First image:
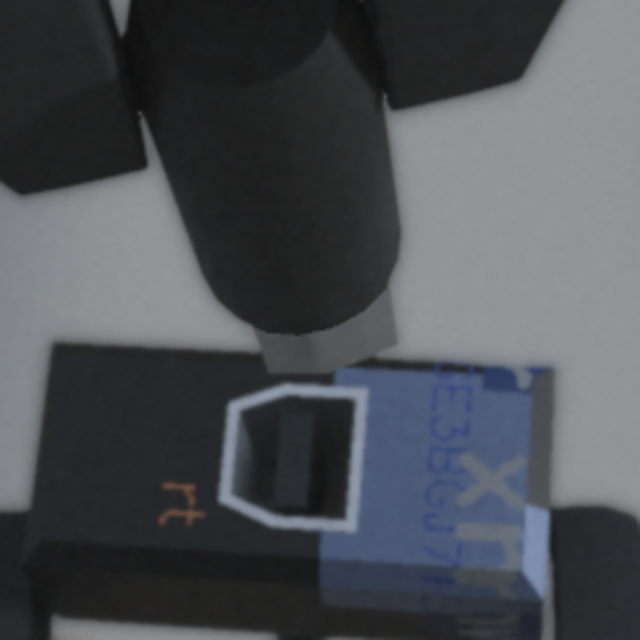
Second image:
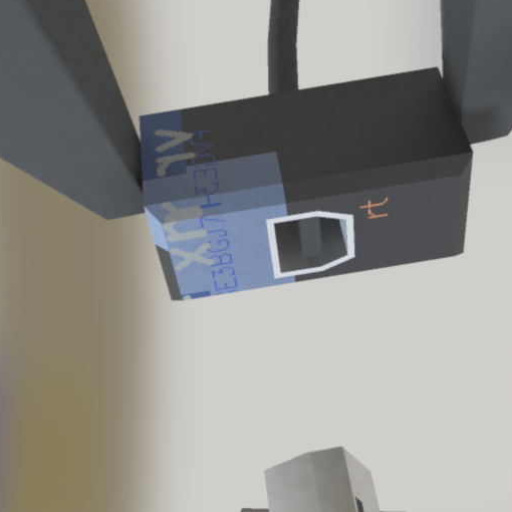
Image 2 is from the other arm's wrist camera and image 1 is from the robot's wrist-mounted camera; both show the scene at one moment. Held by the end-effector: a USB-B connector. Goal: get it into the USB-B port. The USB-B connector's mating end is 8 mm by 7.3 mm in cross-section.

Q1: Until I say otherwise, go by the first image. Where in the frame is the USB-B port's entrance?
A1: (292, 455)
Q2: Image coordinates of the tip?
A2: (313, 307)
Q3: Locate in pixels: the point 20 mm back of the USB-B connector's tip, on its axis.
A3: (278, 167)
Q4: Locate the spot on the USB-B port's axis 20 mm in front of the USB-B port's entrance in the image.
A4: (261, 349)
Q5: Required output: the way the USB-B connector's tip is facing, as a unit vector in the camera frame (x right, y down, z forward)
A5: [0.13, 0.33, 0.93]
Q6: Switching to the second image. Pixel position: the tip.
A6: (320, 471)
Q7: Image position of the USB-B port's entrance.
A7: (312, 243)
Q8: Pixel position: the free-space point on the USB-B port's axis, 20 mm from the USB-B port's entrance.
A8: (346, 399)
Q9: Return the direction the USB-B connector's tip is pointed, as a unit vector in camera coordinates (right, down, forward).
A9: [-0.11, -0.71, 0.69]
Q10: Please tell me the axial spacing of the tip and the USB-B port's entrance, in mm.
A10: 26.9
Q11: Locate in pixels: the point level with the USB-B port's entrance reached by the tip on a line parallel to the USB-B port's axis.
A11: (279, 248)
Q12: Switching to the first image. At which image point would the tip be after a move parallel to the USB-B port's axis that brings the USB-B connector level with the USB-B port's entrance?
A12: (347, 457)
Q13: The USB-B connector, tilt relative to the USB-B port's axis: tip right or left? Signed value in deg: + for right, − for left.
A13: +1
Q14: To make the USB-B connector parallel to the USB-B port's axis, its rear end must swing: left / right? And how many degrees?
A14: 1 deg right
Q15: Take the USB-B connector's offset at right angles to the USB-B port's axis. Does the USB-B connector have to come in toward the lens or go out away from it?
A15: out
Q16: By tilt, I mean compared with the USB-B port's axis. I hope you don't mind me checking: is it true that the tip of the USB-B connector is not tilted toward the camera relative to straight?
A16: Yes
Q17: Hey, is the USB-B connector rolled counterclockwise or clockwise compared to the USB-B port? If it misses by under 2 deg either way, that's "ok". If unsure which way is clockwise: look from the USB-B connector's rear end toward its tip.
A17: Counterclockwise
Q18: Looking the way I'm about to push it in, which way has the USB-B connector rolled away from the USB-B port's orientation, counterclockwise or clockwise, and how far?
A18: Counterclockwise, 25°.
